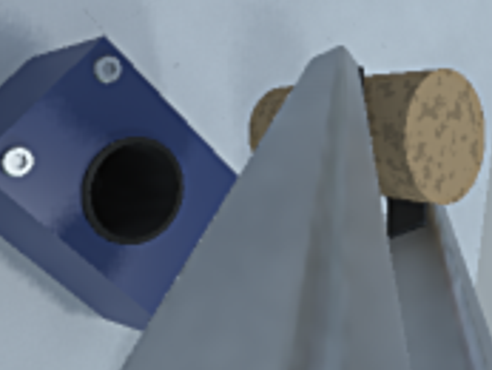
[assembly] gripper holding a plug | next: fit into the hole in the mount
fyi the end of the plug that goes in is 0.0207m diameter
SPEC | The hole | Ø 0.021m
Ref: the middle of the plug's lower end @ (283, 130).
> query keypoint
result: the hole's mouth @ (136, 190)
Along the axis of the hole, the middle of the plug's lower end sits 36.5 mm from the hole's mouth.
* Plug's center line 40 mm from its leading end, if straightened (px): (437, 120)
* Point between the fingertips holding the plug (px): (375, 118)
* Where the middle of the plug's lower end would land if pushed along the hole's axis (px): (187, 137)
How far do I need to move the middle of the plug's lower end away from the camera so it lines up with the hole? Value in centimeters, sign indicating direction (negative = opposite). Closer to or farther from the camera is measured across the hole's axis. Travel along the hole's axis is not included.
-1.24
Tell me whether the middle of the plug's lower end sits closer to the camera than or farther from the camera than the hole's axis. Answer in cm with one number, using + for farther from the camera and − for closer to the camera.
1.24
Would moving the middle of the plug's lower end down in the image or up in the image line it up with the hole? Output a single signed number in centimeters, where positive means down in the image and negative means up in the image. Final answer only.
1.19
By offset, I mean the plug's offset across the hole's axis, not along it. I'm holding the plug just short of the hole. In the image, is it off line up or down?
up
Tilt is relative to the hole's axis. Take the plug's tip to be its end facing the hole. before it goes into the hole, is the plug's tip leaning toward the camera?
yes
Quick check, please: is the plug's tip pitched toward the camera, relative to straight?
Yes
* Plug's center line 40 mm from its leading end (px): (443, 135)
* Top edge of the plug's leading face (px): (285, 87)
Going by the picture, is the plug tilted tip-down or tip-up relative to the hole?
tip-up
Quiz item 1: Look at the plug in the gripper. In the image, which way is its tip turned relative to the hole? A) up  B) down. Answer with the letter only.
A
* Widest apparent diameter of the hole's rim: 97 px
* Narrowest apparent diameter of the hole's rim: 86 px
